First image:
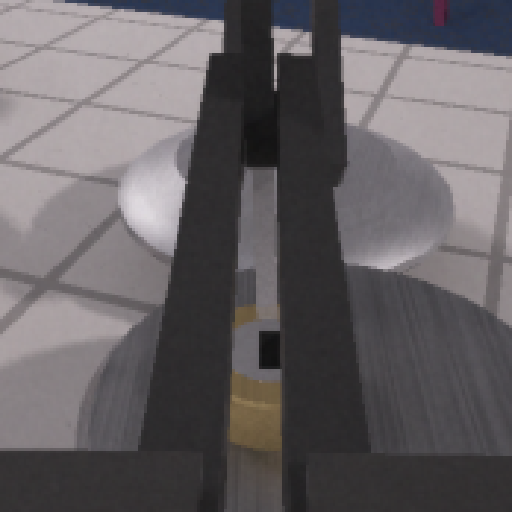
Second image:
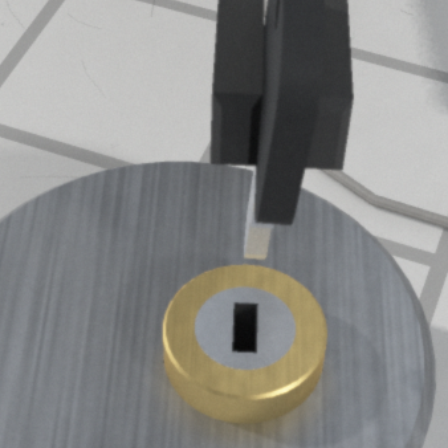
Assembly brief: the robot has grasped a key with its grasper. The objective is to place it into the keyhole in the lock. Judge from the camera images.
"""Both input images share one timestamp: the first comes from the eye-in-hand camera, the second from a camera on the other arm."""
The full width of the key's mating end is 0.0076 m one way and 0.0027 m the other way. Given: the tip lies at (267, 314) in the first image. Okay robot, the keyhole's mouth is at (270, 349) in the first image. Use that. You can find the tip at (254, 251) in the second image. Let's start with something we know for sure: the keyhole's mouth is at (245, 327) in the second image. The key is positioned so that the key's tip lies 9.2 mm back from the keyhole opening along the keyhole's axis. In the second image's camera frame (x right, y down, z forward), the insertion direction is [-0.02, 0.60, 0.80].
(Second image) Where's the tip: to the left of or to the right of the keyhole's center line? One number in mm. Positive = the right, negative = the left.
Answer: 0.6
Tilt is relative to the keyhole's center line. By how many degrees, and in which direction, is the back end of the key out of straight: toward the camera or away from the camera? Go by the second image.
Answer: 7°, toward the camera
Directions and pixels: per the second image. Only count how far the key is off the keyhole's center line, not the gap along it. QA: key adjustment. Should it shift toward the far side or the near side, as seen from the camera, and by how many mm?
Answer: Near side, 5.8 mm
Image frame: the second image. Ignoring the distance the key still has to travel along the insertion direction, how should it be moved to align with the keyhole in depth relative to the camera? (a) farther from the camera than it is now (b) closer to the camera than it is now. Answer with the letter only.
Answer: b
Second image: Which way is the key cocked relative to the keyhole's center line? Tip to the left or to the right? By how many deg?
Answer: 3° left
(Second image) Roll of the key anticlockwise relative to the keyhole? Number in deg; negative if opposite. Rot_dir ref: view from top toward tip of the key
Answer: 0
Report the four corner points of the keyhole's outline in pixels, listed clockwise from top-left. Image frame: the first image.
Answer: (259, 330), (281, 331), (283, 369), (259, 368)
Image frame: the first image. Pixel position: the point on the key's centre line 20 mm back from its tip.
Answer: (262, 167)
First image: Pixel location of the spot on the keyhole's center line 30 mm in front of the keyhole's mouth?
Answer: (276, 150)
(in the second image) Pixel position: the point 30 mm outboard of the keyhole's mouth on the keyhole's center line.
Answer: (254, 173)
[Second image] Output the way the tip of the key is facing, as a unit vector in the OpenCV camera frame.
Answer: [-0.07, 0.49, 0.87]
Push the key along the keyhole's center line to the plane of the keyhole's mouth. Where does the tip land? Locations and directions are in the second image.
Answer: (251, 293)
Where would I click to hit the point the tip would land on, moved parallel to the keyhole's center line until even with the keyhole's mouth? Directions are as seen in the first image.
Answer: (265, 377)
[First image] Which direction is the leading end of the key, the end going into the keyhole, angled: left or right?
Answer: right
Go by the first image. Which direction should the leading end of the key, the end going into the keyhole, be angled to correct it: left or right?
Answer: left
